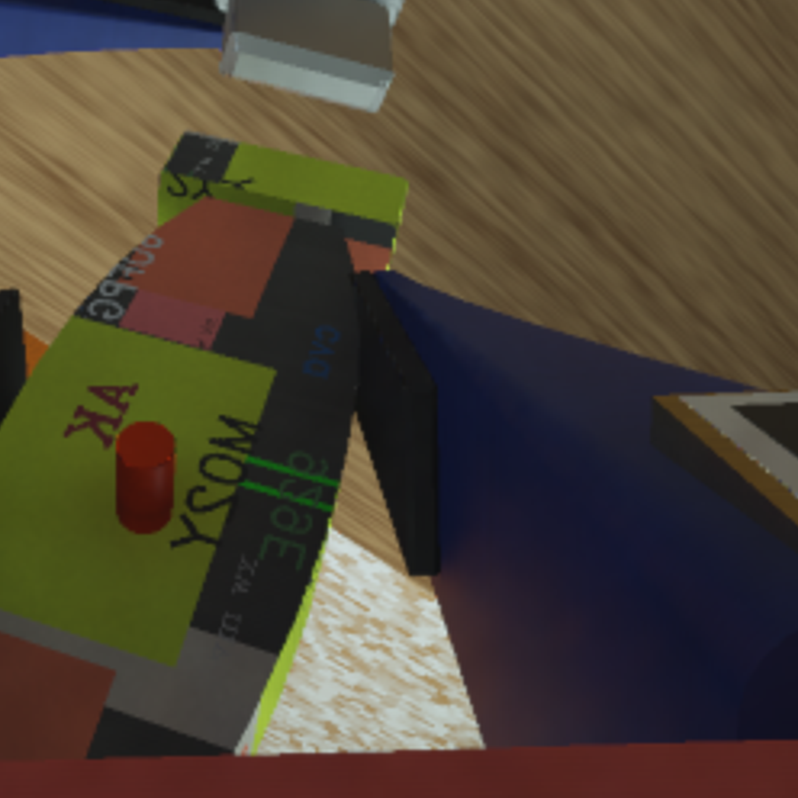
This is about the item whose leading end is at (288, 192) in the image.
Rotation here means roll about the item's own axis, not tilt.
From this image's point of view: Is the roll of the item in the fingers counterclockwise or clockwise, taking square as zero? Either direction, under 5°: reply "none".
clockwise
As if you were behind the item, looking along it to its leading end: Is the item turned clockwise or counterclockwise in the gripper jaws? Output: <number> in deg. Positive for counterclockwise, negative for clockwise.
-6
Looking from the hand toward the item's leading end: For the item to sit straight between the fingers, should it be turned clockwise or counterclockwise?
counterclockwise
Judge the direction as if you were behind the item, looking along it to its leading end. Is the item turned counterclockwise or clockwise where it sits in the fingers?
clockwise
